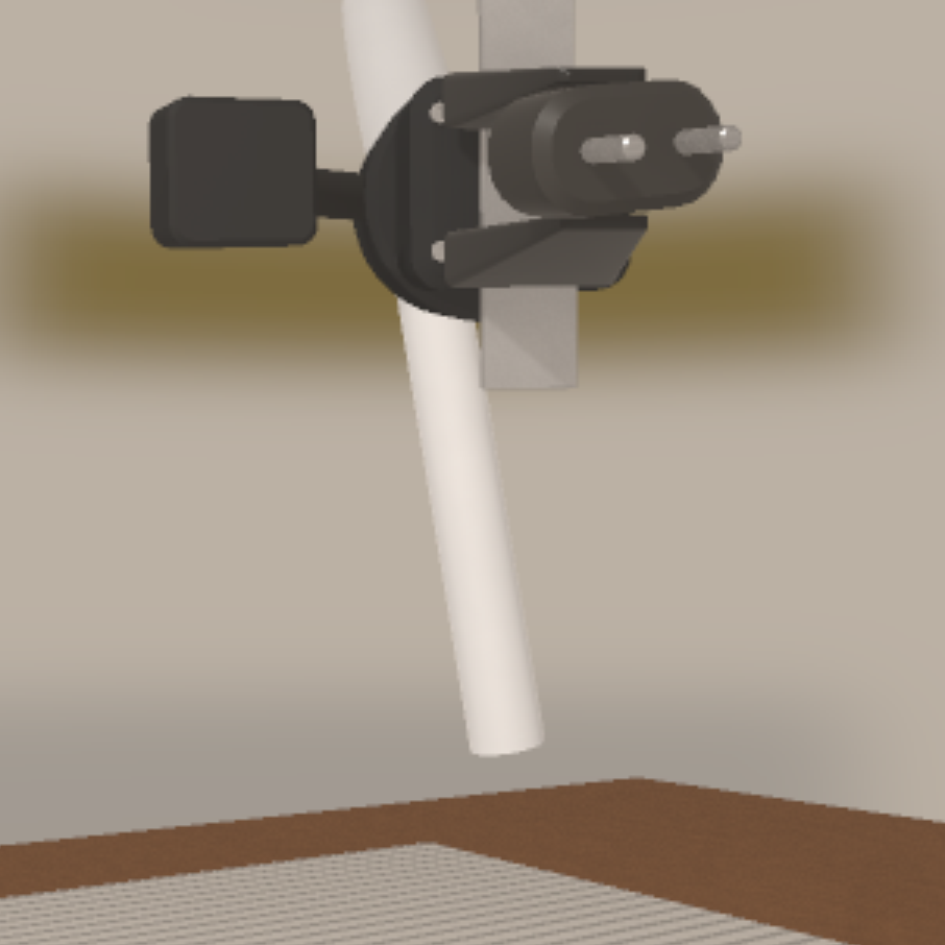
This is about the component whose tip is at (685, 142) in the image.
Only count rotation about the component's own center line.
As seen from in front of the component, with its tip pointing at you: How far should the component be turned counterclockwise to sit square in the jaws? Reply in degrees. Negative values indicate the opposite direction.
-6

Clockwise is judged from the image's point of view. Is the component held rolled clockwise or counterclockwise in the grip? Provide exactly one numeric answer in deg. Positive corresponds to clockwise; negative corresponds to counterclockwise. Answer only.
-6
